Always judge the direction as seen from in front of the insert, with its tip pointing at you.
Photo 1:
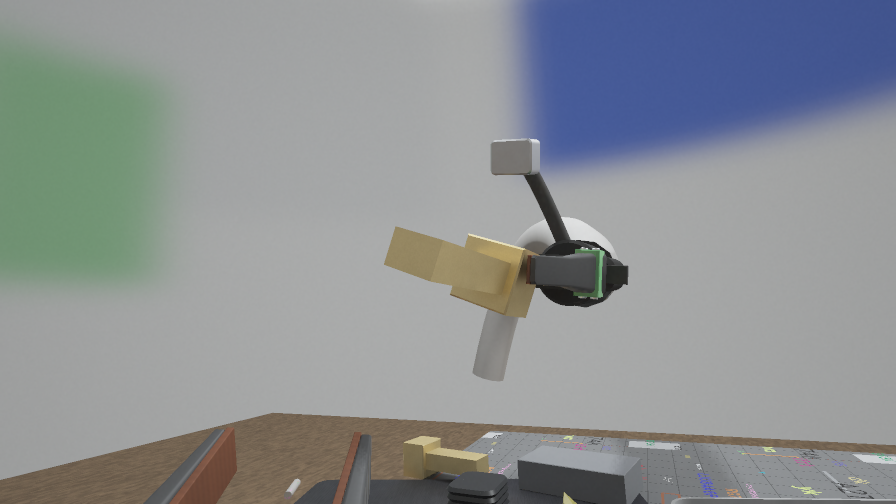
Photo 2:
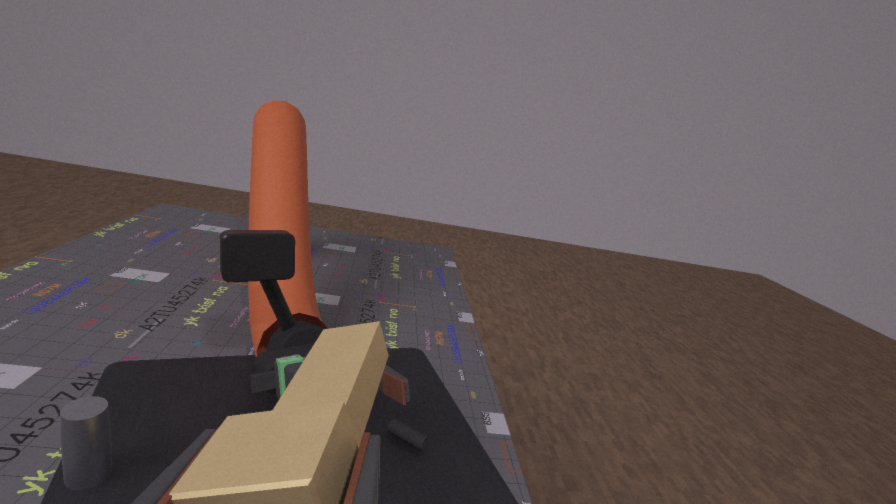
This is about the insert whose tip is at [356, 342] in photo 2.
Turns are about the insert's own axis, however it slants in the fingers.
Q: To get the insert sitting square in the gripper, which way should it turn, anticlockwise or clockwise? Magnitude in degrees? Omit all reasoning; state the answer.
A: Anticlockwise, 13°

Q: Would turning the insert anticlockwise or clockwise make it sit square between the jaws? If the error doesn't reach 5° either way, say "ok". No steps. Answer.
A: Anticlockwise

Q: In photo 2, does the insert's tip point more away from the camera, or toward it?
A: Away
